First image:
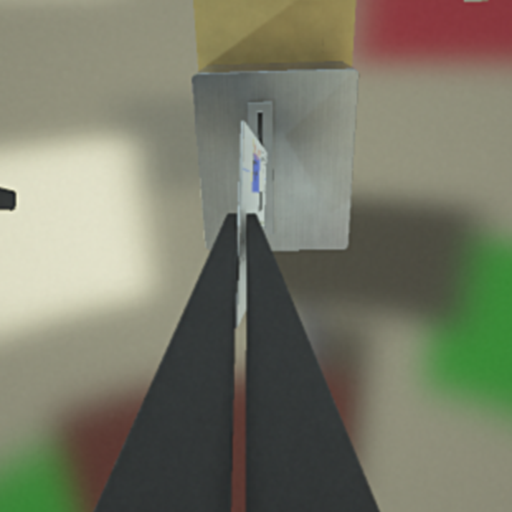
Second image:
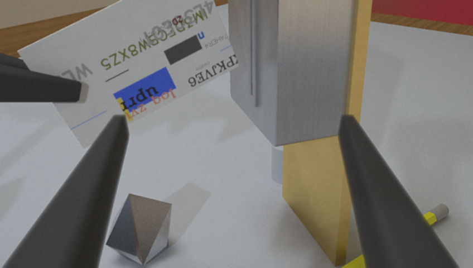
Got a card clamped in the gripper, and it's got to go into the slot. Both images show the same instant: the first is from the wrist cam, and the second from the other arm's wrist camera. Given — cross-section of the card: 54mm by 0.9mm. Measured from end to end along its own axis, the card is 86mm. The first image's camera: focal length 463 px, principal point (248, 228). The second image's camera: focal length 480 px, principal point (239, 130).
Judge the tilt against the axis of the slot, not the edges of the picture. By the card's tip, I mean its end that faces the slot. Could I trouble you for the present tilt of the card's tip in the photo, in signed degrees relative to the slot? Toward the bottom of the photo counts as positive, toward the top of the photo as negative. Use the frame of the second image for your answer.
-20.6°
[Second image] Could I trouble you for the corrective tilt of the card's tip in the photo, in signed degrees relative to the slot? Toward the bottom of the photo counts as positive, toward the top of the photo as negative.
+20.6°
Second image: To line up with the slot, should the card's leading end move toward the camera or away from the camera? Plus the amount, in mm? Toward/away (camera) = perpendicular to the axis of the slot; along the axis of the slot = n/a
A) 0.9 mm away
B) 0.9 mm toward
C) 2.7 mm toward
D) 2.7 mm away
D
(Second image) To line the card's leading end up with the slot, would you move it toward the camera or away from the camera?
away
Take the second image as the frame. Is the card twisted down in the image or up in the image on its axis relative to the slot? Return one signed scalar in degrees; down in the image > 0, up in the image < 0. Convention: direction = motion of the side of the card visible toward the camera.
2.3
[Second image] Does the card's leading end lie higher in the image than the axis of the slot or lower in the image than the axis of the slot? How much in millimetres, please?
higher, 14.0 mm
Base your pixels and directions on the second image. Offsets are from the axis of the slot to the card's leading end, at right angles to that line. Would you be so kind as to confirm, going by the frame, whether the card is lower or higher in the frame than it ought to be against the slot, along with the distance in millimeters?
Higher, 14.0 mm
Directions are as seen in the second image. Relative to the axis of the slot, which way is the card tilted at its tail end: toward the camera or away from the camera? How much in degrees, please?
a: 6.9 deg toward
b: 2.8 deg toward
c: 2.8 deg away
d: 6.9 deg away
c
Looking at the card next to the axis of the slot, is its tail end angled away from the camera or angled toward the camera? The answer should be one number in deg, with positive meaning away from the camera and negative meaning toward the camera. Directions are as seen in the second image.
2.8
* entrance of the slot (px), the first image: (261, 172)
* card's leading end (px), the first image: (263, 213)
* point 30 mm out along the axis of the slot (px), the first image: (259, 195)
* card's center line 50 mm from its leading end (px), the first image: (252, 219)
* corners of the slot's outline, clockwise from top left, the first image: (257, 112), (262, 112), (264, 226), (260, 226)
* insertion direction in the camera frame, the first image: [0.05, -0.42, 0.91]
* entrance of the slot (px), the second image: (250, 43)
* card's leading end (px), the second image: (220, 17)
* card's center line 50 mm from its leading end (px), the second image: (125, 66)
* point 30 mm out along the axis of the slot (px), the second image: (191, 50)
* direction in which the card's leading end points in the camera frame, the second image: [0.86, -0.48, 0.15]
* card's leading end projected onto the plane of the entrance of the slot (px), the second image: (250, 14)
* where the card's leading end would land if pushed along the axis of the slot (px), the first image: (264, 201)
